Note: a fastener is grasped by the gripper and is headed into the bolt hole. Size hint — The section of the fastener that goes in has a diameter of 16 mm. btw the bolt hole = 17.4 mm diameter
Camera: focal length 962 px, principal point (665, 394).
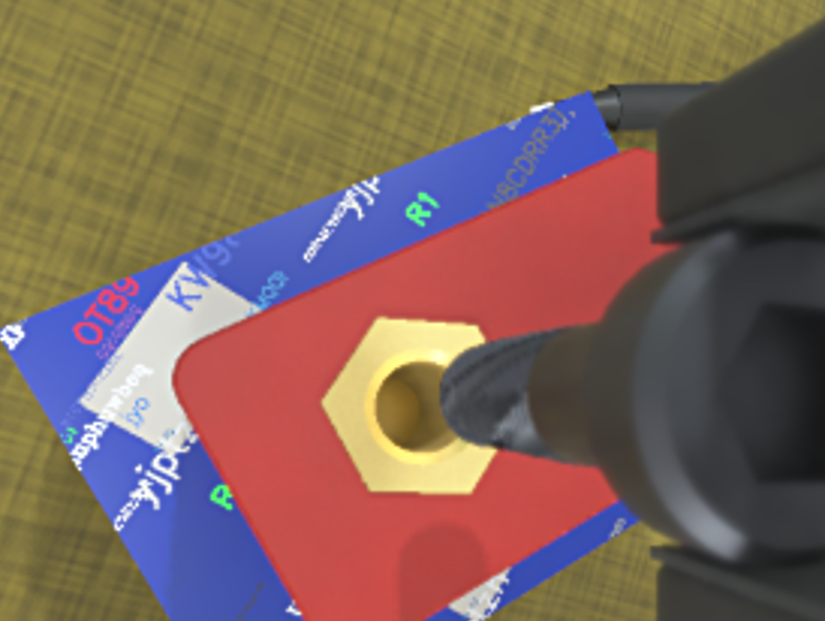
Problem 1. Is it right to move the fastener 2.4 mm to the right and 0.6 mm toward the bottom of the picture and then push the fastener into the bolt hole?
No. That move goes the wrong way. Swing the fastener's tail end 2° toward the top of the picture, pivoting on its tip. Move the fastener 2.4 mm to the left and 0.6 mm toward the bottom of the picture. Then slide it straight in.
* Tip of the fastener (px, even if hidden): (490, 394)
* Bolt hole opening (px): (425, 406)
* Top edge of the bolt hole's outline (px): (425, 359)
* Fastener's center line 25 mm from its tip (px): (541, 394)
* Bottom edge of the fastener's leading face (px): (489, 443)
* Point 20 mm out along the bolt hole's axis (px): (448, 402)
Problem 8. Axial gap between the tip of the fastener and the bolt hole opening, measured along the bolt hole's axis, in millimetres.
Can't tell exactly from nearly end-on: about 22 to 41 mm. A look from the side would settle it.
